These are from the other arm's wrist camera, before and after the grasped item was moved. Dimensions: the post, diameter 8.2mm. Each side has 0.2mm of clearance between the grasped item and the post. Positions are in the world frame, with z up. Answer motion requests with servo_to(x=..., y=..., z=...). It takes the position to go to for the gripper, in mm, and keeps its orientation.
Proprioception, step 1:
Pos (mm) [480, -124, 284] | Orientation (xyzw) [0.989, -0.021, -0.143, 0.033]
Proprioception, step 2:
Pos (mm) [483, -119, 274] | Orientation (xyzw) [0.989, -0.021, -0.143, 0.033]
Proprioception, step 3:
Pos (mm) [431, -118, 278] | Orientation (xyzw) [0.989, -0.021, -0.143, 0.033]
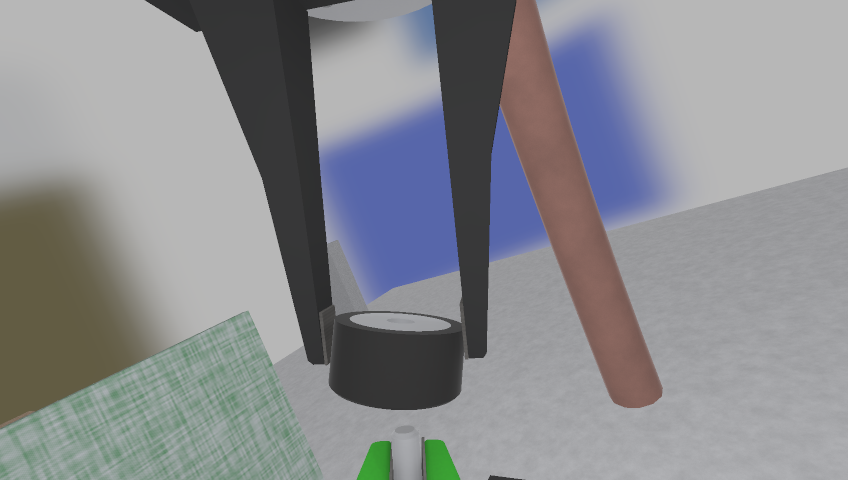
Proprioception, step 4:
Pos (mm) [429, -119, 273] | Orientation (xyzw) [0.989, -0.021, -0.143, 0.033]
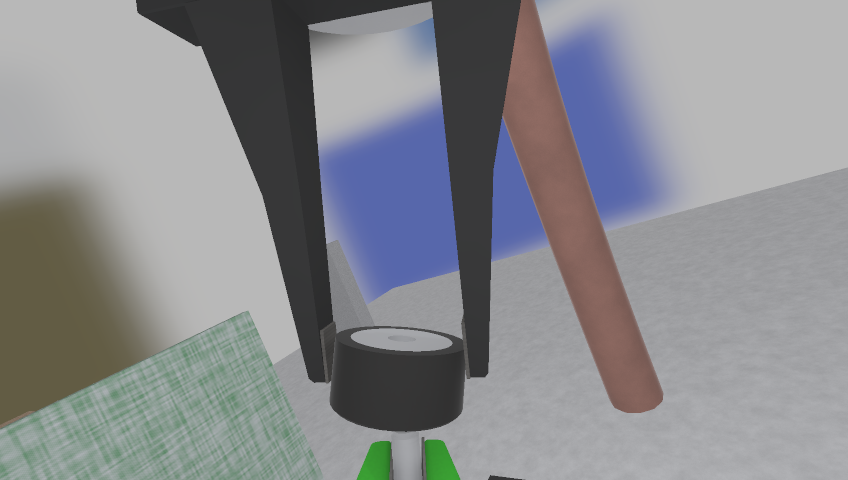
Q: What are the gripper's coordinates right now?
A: [429, -119, 273]
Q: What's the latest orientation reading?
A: [0.989, -0.021, -0.143, 0.033]
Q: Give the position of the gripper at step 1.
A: [480, -124, 284]
